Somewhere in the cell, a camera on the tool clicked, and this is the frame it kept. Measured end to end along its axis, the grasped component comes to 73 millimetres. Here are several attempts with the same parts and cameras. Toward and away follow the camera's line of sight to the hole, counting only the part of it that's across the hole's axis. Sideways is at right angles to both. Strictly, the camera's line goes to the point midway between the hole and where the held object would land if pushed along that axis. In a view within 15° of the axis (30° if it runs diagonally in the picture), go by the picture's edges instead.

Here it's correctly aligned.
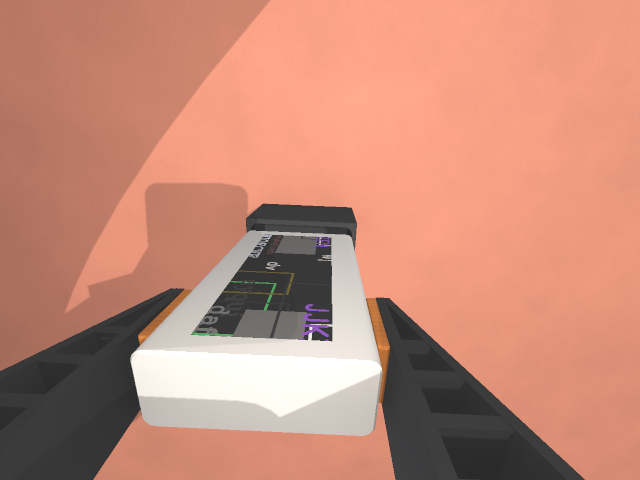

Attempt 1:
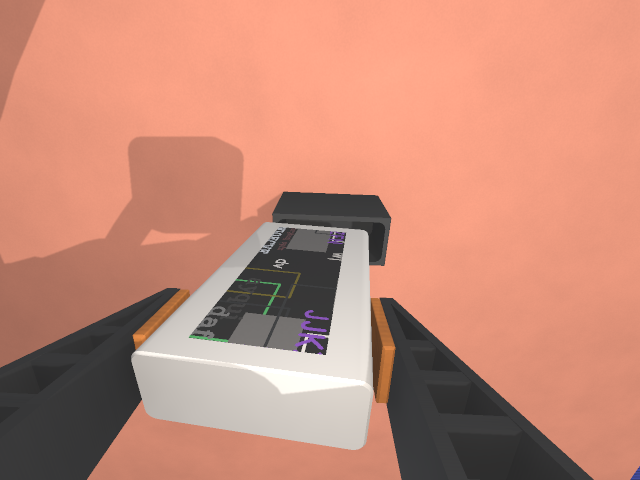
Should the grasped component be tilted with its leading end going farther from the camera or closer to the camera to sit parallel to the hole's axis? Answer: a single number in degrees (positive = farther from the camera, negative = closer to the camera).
-2.2

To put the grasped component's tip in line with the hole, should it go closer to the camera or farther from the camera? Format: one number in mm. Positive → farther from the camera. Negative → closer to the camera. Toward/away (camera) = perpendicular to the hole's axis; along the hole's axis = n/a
-0.8

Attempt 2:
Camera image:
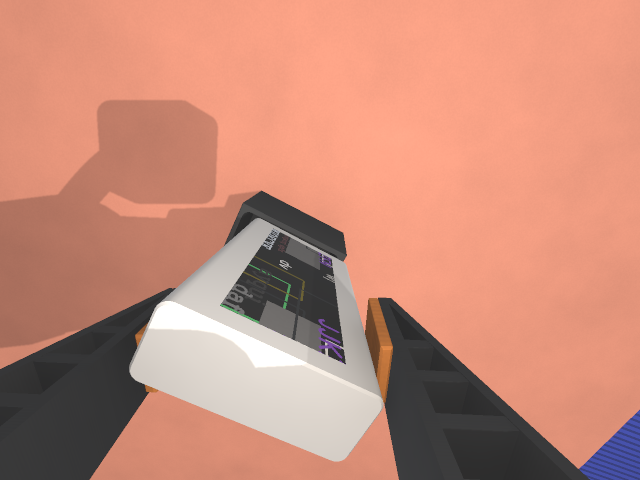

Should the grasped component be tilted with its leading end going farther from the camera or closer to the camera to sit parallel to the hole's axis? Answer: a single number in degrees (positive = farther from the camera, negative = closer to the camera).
-3.7

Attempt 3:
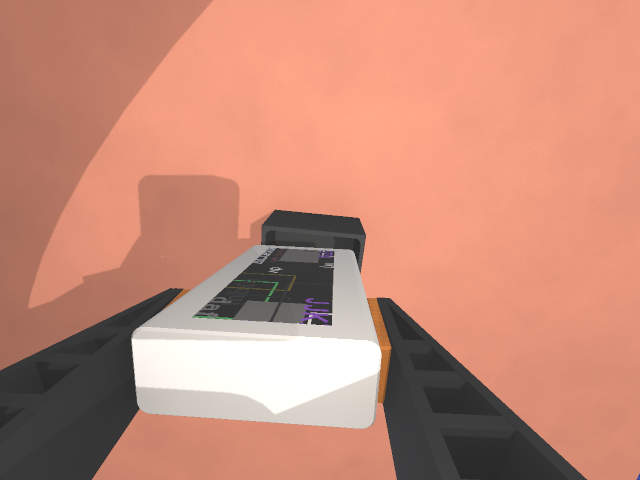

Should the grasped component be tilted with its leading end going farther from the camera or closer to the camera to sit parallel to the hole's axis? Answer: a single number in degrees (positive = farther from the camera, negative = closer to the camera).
-7.3

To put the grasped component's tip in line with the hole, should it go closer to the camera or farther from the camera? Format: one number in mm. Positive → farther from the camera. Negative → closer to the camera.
-1.1

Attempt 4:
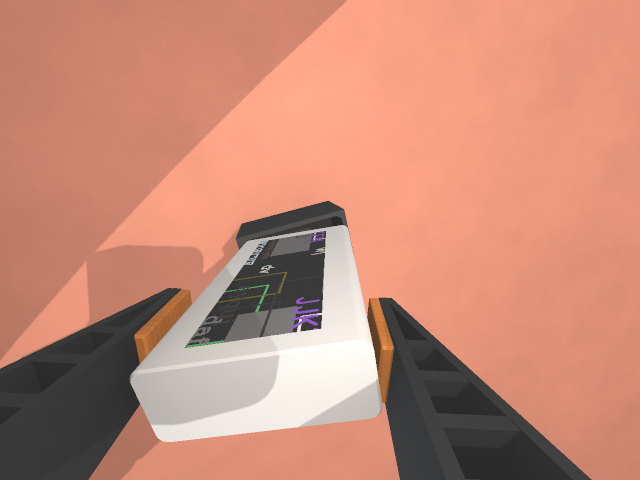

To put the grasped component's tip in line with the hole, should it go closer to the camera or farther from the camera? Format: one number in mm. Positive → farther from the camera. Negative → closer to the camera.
0.2
